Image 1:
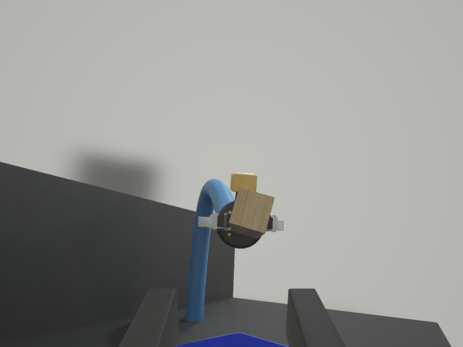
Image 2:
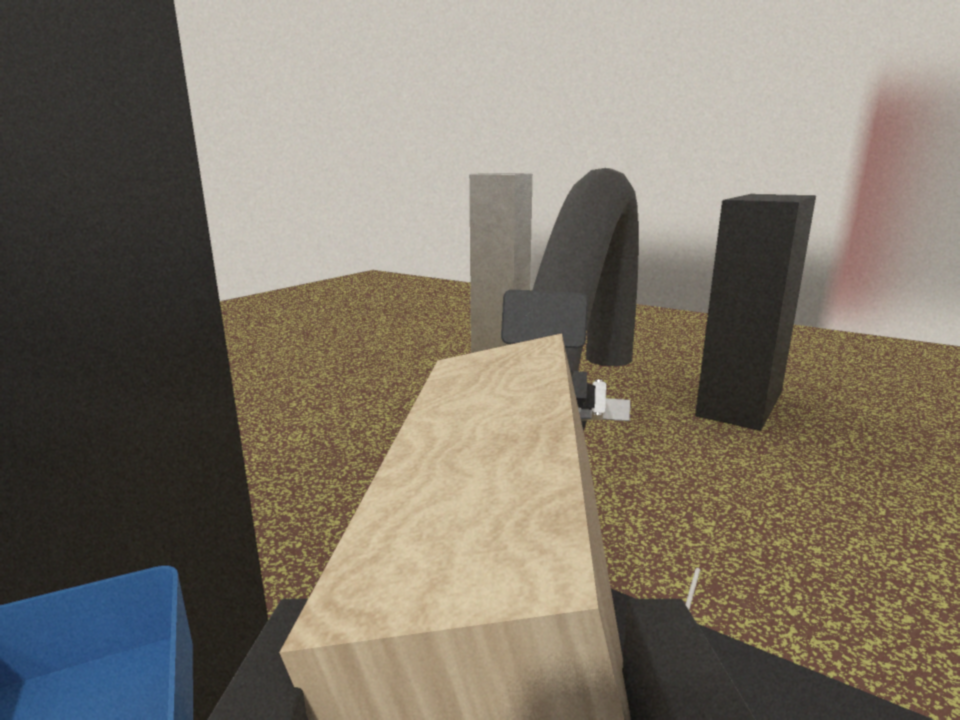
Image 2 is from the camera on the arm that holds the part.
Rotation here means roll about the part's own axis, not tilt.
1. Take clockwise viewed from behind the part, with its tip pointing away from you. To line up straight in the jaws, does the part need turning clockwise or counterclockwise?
Clockwise
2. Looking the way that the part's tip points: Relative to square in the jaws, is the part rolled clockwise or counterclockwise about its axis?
Counterclockwise
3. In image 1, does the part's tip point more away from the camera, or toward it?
Toward
